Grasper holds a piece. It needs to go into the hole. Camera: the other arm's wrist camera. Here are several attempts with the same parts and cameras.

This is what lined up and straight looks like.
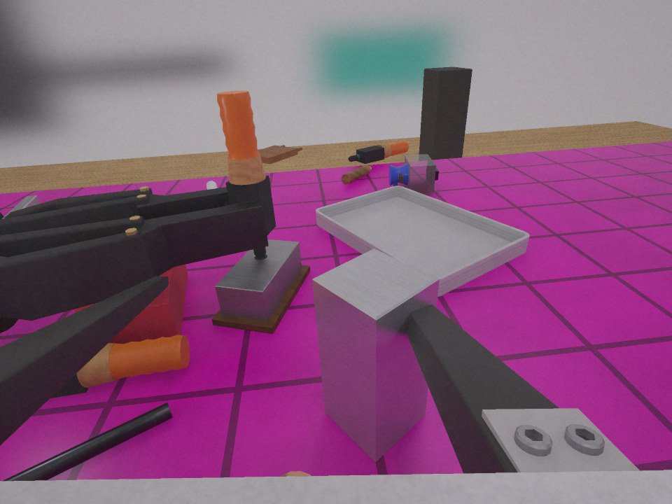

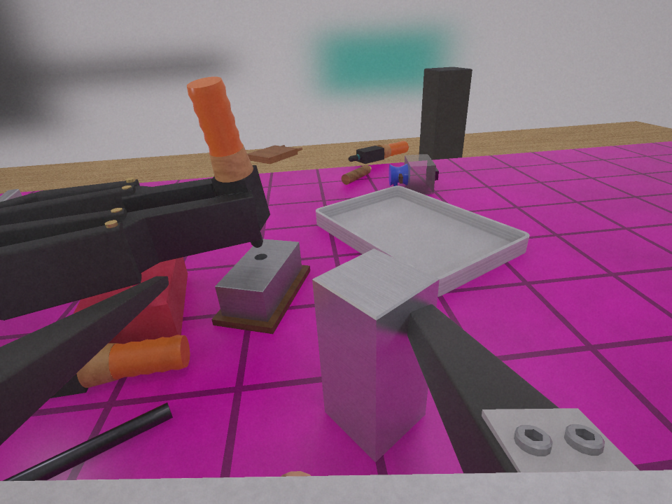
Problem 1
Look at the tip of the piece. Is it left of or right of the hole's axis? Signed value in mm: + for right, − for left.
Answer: -0.4
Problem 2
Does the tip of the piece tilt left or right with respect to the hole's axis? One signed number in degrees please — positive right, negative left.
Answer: 6.8
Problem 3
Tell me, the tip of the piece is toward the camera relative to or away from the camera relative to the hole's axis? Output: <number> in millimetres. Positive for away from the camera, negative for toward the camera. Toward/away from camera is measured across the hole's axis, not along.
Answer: -1.6
